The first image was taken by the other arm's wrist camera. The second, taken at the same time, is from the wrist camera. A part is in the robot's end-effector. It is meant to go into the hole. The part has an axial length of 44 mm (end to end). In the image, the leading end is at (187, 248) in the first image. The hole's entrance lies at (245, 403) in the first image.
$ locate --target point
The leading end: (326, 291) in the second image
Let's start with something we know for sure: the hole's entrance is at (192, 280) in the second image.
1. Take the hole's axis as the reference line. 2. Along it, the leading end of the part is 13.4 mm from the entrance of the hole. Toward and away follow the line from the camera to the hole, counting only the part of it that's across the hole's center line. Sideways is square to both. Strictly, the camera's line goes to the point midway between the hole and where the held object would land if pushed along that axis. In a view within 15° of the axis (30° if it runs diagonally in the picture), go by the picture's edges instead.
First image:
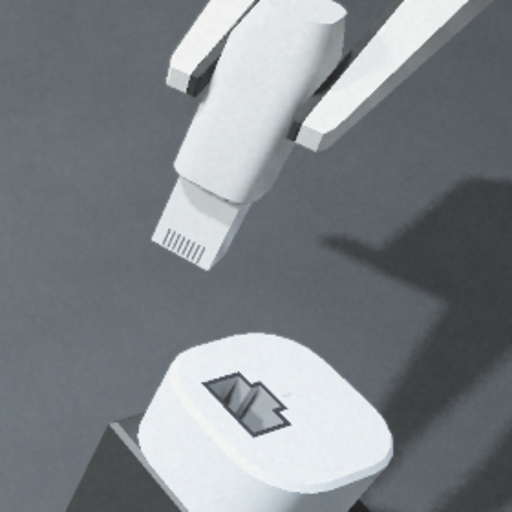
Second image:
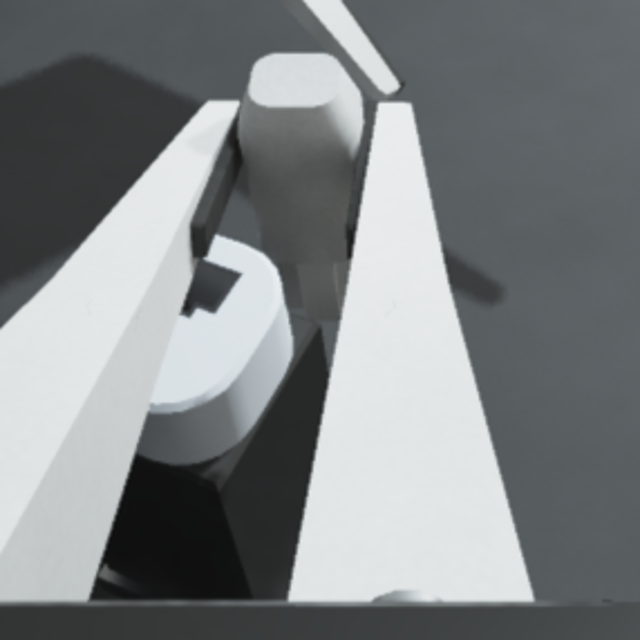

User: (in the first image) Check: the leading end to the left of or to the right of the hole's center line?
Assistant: left
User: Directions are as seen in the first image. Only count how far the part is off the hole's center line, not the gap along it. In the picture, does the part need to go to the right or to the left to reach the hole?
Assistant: It needs to go to the right.
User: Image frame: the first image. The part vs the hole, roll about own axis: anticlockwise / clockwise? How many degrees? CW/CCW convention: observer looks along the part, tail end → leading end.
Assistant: anticlockwise, 23°
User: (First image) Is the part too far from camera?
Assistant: Yes
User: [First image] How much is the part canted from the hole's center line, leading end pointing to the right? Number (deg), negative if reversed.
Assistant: 0
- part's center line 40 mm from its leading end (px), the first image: (292, 31)
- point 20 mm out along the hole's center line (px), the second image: (170, 202)
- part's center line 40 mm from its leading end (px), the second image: (298, 102)
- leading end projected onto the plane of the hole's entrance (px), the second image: (333, 341)
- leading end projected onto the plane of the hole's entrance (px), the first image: (160, 305)
